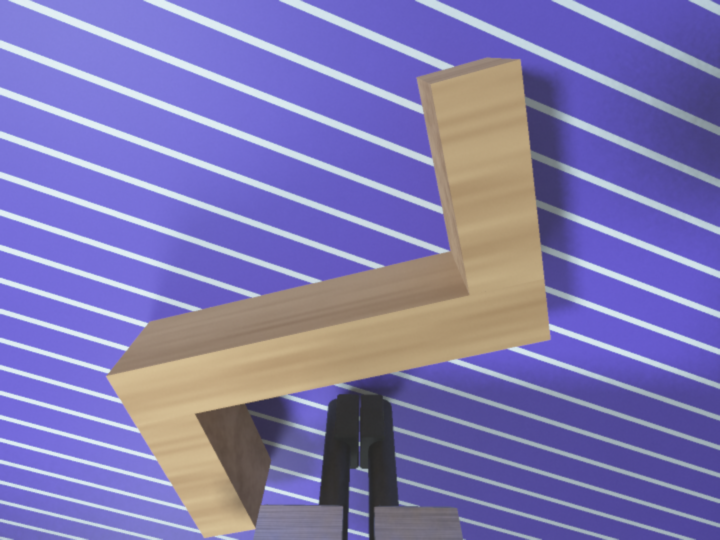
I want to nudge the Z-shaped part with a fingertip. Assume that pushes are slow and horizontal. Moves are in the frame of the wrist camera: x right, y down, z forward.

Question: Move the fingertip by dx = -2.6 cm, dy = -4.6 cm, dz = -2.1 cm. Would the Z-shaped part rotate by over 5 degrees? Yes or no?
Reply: Yes

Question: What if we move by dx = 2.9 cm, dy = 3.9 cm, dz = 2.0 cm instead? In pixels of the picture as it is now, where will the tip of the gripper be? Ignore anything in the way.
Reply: (448, 511)

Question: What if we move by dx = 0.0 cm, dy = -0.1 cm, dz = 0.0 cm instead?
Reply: (359, 406)

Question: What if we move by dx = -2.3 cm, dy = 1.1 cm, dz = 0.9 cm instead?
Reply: (283, 437)
